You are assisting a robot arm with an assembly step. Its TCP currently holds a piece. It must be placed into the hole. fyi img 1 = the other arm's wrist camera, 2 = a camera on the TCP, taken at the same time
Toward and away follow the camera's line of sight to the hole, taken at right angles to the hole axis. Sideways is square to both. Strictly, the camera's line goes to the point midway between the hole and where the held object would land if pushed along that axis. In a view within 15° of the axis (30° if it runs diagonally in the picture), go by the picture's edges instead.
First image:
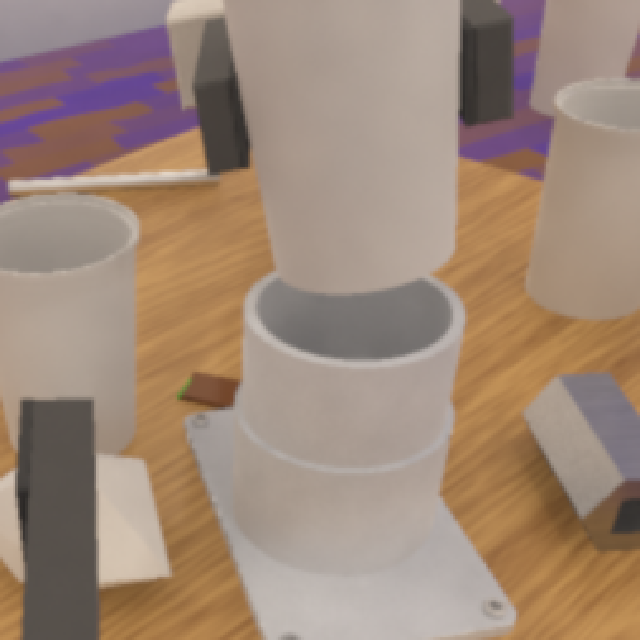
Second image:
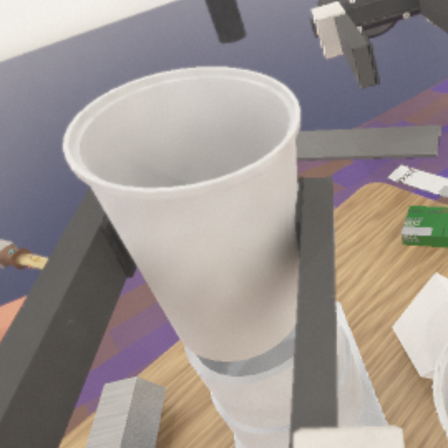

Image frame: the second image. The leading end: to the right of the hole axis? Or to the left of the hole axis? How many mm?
Left, 3.5 mm
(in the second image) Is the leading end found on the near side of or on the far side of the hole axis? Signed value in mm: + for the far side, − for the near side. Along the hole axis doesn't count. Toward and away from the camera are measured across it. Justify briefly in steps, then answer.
The second image: leading end at [239, 303], hole at [257, 316]
The first image: leading end at [363, 254], hole at [352, 307]
Let g be the gap along the axis, d the offset away from the second image's camera, and s the offset to the right in the second image
s ≈ -3.5 mm
In the second image it looks 6.5 mm out along the axis: 0.69 g + 0.72 d + 0.01 s = 6.5
In the first image it looks 13.3 mm out along the axis: 0.87 g - 0.41 d - 0.29 s = 13.3
Solving: g = 12.7 mm, d = -3.1 mm
Answer: -3.1
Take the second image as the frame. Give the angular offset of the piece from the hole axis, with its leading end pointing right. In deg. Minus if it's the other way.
-7
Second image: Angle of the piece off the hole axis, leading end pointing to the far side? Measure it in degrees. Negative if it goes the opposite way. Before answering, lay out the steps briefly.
If it were straight, the piece would be seen about 46° from end-on
It's seen about 38° from end-on
Its back end leans 46 - 38 = 8° to the near side, so its leading end points to the far side
Answer: 8
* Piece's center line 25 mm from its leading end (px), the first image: [354, 154]
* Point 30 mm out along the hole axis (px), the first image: [365, 195]
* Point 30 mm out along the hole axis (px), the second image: [229, 259]
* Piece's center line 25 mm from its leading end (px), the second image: [225, 255]
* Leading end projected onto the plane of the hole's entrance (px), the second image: [251, 326]
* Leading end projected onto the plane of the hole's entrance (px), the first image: [358, 299]
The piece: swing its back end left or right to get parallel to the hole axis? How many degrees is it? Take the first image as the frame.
Right, 11°
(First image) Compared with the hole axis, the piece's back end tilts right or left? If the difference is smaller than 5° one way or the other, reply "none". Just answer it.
Left
